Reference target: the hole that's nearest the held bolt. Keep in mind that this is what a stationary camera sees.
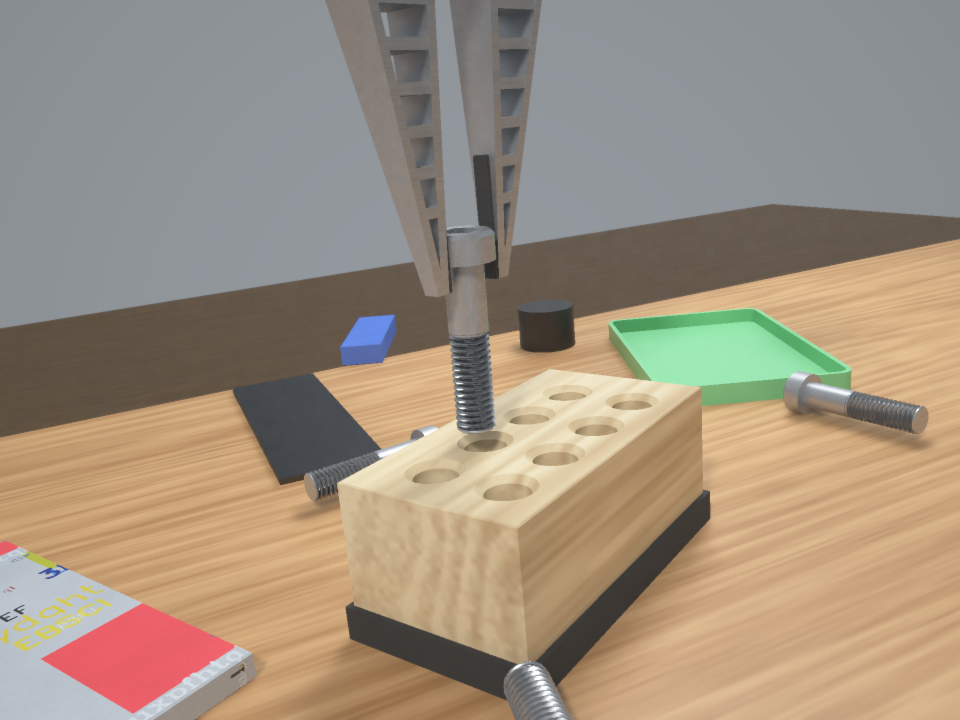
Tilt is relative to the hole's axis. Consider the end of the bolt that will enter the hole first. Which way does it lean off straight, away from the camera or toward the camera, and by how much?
Away from the camera, 1.6°
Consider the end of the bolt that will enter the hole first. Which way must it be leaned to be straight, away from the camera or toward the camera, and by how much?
Toward the camera, 1.6°
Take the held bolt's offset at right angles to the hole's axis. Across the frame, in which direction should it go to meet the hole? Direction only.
right
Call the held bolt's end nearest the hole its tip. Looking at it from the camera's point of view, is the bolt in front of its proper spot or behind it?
behind
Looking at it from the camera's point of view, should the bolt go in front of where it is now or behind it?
front
